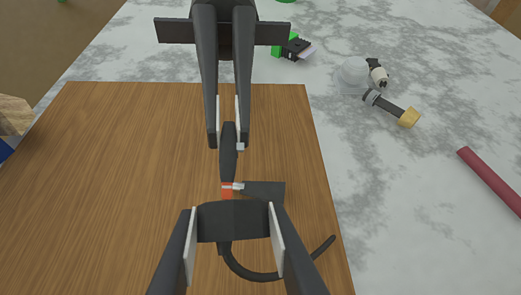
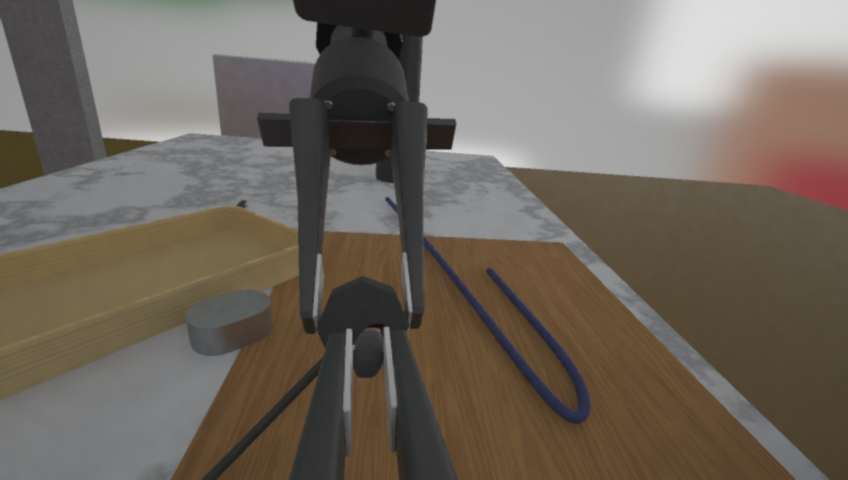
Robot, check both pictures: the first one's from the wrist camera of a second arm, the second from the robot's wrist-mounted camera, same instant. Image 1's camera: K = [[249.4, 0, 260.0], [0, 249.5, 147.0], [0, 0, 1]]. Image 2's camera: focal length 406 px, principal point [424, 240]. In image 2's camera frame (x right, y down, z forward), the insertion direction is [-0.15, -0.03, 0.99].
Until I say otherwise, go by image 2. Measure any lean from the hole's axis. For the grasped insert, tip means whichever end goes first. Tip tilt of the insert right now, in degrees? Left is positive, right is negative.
-4°
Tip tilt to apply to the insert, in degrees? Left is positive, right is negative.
+4°
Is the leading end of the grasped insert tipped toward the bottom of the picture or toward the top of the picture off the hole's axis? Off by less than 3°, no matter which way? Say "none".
none
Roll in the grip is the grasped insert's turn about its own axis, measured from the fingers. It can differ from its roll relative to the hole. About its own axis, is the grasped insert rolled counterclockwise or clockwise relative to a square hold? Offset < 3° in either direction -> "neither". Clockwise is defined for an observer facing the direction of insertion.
neither
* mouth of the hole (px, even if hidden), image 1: [223, 204]
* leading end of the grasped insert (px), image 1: [226, 199]
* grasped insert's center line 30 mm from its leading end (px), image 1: [228, 140]
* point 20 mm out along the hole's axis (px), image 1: [222, 162]
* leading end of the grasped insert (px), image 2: [372, 329]
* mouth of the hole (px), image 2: [376, 327]
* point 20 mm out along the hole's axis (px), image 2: [378, 343]
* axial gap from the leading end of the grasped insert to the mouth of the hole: 2.0 mm
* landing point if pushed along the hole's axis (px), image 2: [371, 328]
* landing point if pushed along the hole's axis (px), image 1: [226, 203]
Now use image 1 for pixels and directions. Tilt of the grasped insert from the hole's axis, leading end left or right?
left
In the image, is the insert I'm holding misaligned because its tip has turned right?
No
